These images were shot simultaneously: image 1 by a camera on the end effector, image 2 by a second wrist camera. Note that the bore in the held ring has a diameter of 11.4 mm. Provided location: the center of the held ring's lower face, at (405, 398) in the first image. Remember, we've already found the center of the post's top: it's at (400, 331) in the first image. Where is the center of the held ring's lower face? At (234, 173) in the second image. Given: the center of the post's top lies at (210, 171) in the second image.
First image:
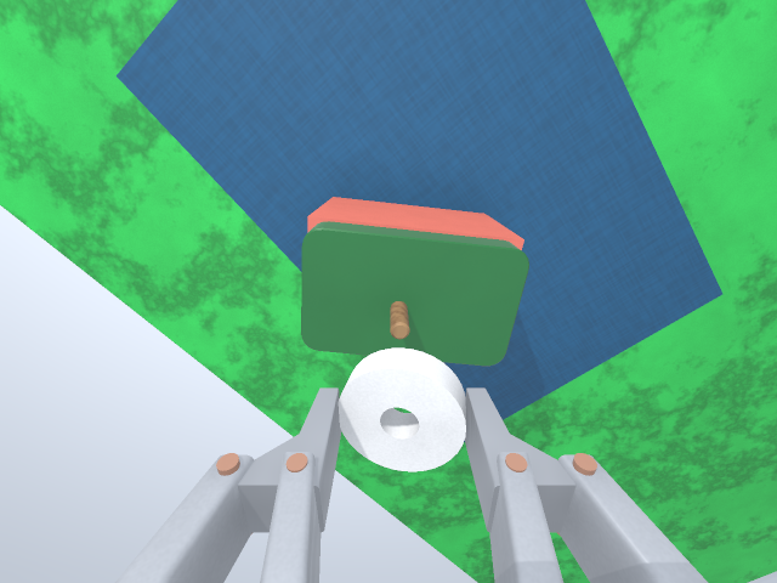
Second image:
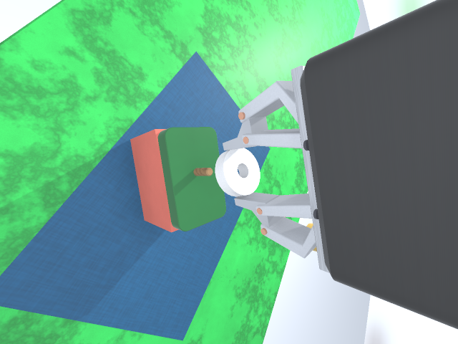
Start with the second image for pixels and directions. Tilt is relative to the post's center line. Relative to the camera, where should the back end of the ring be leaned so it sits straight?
Away from the camera
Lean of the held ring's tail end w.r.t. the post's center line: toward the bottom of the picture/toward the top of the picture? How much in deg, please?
Up, 10°
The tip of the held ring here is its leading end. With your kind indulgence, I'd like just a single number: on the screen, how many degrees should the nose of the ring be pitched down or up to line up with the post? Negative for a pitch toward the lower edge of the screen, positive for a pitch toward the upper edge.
+10°
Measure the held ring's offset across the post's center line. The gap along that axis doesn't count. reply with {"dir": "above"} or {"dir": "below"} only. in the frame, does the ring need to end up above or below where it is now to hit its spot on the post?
{"dir": "above"}
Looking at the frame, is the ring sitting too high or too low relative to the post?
Too low
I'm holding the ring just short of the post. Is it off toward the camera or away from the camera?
It's off toward the camera.
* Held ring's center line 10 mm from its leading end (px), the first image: (399, 421)
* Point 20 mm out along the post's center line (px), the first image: (401, 359)
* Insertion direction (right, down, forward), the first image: [0.00, -0.38, 0.93]
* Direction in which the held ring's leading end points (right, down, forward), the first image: [0.19, -0.38, 0.91]
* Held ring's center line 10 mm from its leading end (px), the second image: (242, 170)
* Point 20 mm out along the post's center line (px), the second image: (223, 171)
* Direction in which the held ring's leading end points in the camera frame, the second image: [-0.62, 0.19, 0.76]
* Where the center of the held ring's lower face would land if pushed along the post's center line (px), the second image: (207, 173)
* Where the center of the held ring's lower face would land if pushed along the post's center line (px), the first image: (401, 339)
